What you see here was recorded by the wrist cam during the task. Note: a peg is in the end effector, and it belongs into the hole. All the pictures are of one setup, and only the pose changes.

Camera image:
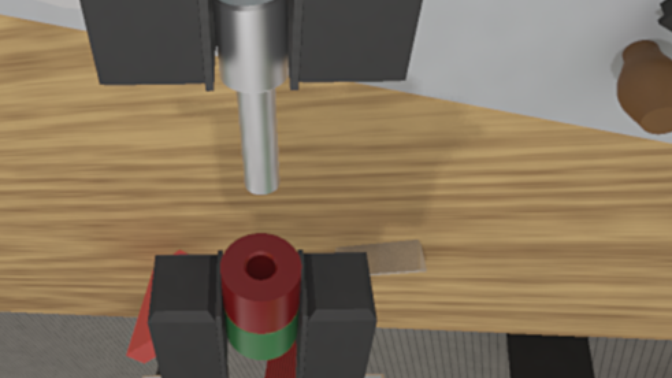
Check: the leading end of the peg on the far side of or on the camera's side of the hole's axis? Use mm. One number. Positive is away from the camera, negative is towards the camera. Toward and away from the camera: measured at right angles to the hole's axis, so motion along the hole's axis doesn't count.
-4
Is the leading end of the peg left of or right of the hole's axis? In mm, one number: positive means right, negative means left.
0
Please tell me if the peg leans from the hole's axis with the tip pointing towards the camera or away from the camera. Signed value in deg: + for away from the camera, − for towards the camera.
-5
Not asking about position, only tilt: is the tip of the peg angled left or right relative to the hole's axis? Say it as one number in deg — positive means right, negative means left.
2
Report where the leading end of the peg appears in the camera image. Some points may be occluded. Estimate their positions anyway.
[262, 182]
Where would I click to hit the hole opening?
[260, 265]

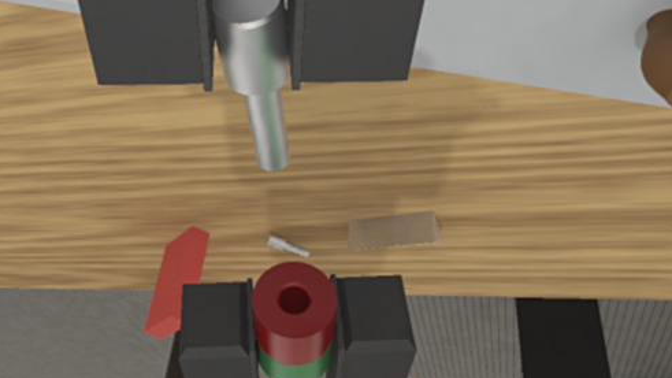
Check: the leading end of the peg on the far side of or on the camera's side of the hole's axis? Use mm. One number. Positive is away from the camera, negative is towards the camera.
10
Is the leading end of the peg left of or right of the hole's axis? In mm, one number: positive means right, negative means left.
-3
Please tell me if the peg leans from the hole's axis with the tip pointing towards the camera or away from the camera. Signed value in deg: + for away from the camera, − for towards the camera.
3
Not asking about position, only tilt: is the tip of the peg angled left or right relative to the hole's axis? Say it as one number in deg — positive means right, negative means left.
5
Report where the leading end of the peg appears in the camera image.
[273, 157]
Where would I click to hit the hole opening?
[294, 298]

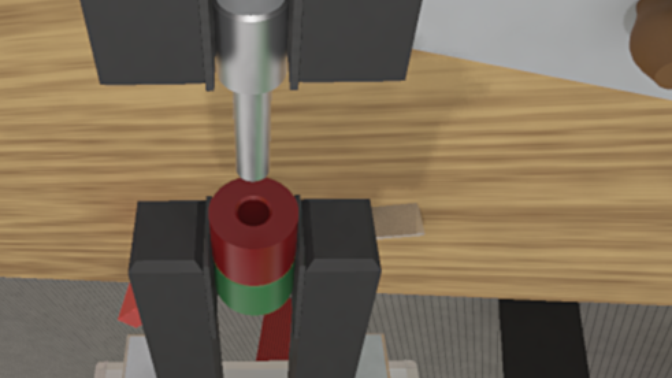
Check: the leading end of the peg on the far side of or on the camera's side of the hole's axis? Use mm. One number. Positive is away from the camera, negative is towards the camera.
0
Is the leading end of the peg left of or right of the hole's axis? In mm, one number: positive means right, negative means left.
0
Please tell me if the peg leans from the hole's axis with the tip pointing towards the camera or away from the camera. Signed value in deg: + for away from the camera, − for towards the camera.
0
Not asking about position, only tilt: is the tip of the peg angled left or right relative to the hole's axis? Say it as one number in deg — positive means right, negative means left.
0
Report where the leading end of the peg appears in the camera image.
[252, 167]
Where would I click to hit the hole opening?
[253, 210]

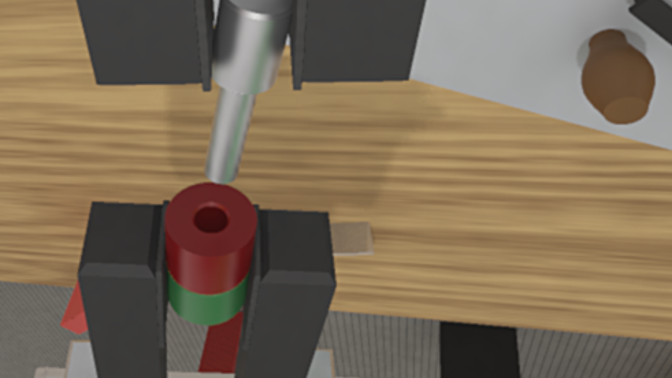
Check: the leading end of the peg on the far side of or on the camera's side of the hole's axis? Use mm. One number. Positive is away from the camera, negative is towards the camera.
1
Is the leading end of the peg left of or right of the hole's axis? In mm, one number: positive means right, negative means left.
1
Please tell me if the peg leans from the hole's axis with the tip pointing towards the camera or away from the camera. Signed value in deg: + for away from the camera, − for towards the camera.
-1
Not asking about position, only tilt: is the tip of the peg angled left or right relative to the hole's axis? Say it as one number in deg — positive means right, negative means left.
-5
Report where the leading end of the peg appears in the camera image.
[221, 170]
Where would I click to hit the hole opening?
[211, 217]

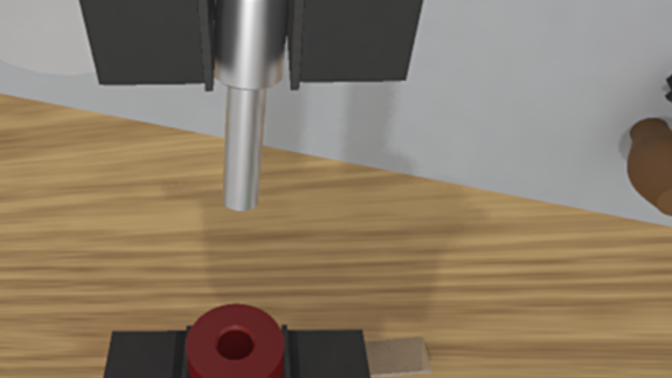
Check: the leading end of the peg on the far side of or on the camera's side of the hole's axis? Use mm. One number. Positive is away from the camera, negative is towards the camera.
9
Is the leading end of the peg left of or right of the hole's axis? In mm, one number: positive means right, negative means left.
2
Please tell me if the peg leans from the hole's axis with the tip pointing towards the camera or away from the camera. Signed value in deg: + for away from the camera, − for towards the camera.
-7
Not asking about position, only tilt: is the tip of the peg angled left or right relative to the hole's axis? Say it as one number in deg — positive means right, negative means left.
-4
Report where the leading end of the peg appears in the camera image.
[240, 200]
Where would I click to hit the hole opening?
[235, 342]

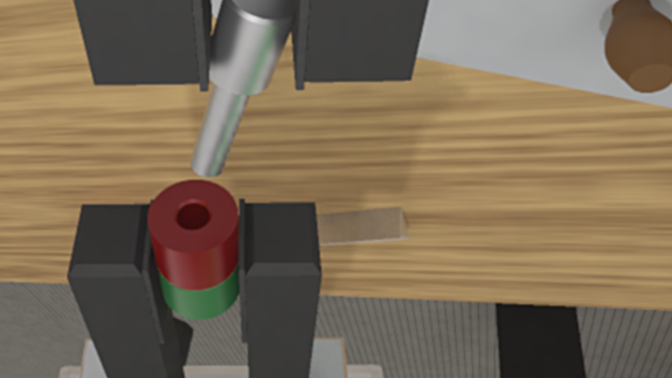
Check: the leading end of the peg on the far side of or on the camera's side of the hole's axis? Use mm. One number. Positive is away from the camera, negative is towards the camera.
1
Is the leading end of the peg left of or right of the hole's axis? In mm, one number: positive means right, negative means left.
3
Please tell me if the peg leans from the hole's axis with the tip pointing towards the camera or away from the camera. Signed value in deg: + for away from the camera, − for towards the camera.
3
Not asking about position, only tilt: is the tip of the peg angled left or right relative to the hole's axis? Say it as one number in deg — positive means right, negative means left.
-15
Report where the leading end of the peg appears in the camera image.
[207, 163]
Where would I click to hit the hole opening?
[193, 214]

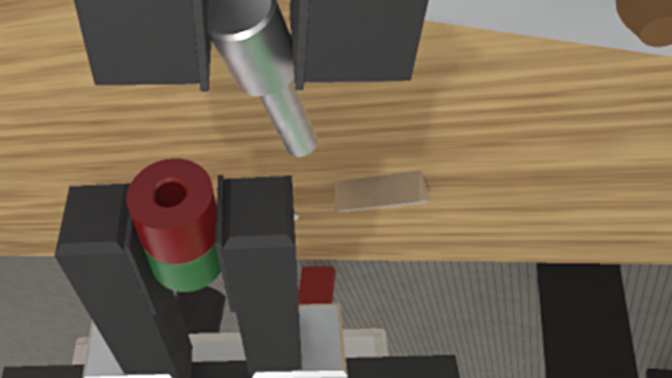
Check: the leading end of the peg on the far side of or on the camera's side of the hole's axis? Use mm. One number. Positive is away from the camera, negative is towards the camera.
-3
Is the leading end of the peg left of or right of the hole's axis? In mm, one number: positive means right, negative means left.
24
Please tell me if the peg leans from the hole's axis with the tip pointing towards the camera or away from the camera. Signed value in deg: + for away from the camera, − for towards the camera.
6
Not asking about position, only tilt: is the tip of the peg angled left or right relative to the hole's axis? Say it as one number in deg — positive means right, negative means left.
14
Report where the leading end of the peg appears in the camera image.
[301, 141]
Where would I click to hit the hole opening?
[169, 192]

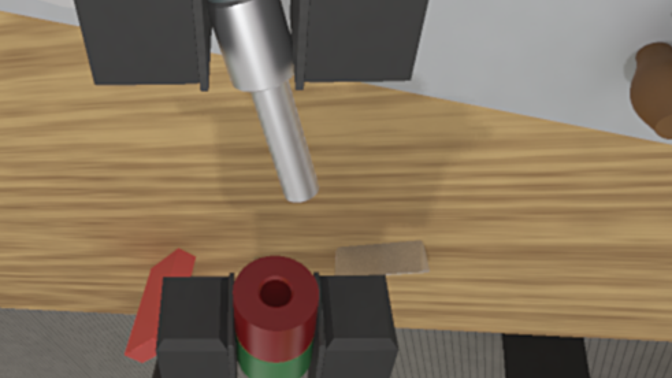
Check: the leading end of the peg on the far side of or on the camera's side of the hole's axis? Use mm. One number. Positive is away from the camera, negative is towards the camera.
1
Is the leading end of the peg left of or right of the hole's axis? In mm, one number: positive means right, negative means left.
3
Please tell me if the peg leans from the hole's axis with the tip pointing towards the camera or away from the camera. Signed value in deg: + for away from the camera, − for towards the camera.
-12
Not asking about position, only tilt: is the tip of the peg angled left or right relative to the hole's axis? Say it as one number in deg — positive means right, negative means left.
17
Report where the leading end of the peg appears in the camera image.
[301, 190]
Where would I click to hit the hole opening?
[275, 291]
